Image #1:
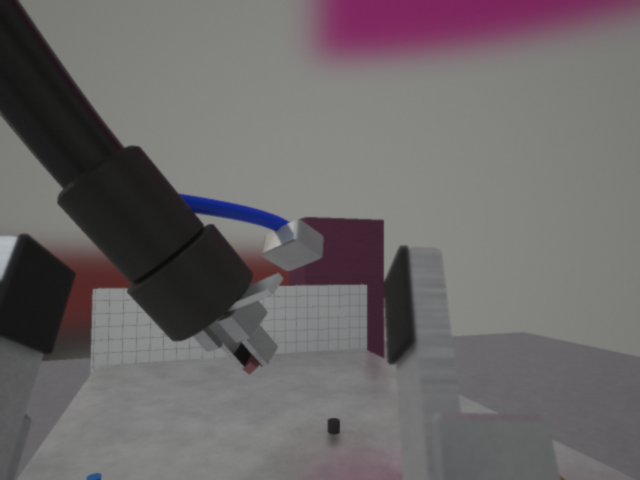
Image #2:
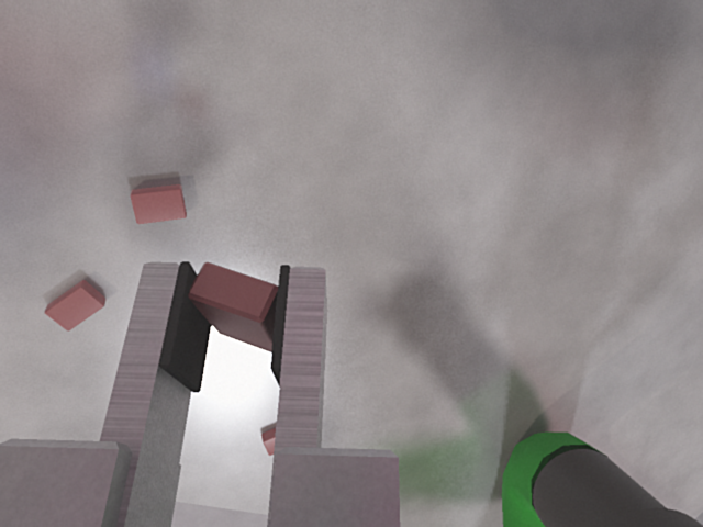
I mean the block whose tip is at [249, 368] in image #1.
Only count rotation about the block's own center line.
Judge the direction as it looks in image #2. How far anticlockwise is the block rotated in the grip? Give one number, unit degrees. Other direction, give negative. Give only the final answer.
-18.6
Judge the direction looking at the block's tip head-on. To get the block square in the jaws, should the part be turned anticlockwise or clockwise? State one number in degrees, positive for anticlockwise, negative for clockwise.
-18.6
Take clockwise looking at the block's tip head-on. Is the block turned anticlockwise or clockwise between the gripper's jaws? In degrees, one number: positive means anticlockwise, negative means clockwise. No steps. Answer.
18.6
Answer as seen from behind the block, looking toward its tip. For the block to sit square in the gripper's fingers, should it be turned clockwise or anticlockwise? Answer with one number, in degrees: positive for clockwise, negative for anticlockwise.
-18.6
